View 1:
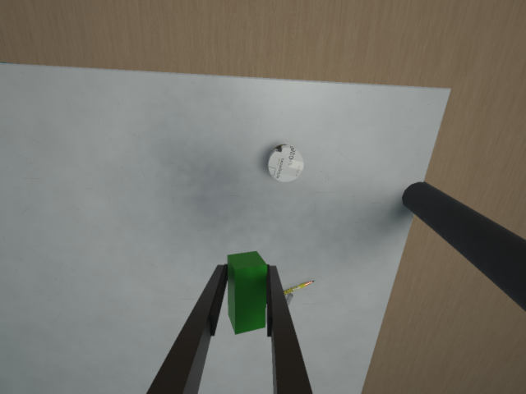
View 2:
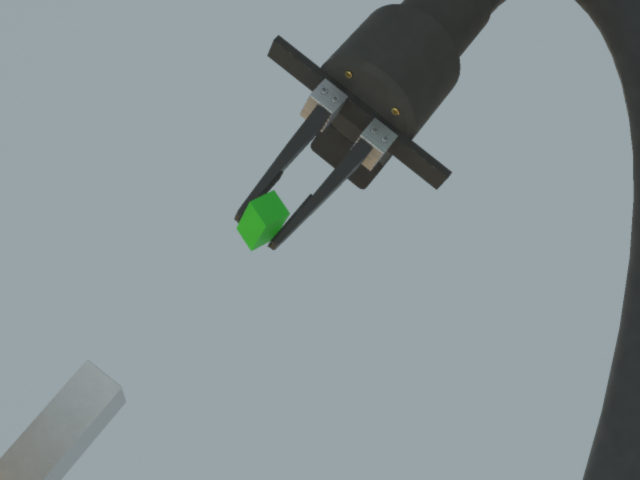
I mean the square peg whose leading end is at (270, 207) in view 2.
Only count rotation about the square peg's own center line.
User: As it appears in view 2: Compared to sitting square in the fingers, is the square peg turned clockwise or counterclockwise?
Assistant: Clockwise
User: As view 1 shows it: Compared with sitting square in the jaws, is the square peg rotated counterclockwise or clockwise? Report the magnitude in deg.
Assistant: Counterclockwise, 20°
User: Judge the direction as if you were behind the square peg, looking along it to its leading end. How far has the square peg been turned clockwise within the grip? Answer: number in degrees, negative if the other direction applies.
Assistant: -20
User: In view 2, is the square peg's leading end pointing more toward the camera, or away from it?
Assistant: Toward
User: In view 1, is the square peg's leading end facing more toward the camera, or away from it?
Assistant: Away
